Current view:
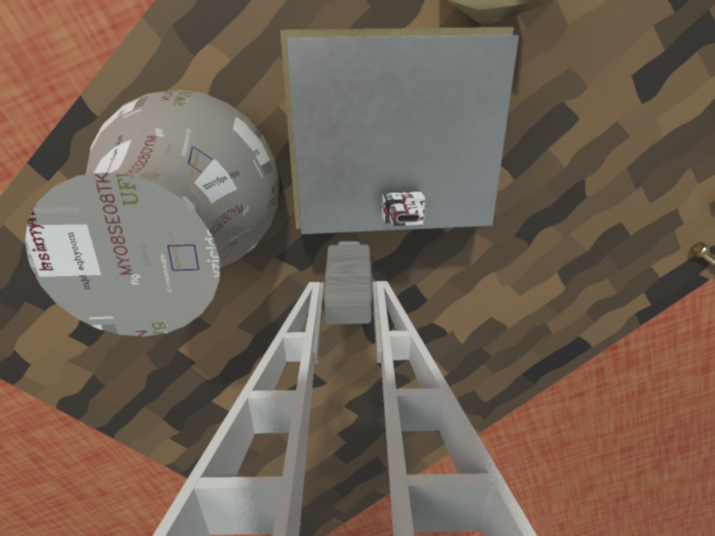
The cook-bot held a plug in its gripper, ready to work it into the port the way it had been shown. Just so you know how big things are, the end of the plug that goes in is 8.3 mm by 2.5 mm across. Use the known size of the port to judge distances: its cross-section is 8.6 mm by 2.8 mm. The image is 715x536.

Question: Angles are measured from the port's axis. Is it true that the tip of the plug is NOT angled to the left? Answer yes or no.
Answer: yes

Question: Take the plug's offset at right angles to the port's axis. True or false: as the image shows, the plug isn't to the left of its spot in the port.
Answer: False

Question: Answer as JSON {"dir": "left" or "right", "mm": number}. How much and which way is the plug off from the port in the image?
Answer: {"dir": "left", "mm": 24.3}

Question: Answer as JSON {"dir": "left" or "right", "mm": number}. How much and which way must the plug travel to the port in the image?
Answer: {"dir": "right", "mm": 24.3}
